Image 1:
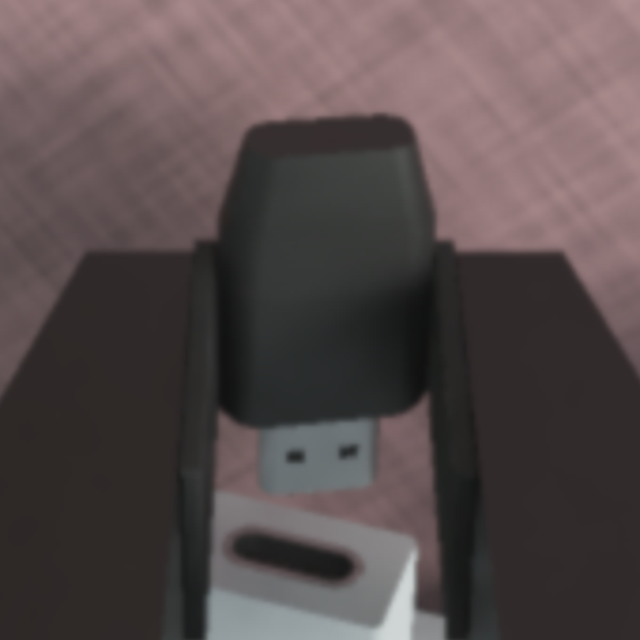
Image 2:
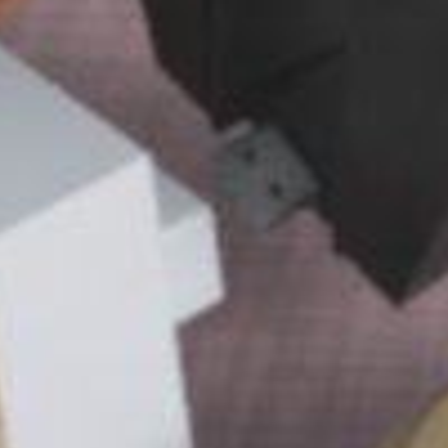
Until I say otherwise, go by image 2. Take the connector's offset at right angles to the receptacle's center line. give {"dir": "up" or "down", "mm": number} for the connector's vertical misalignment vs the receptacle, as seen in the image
{"dir": "down", "mm": 1.7}
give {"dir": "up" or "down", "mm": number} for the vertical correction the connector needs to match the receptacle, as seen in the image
{"dir": "up", "mm": 1.7}
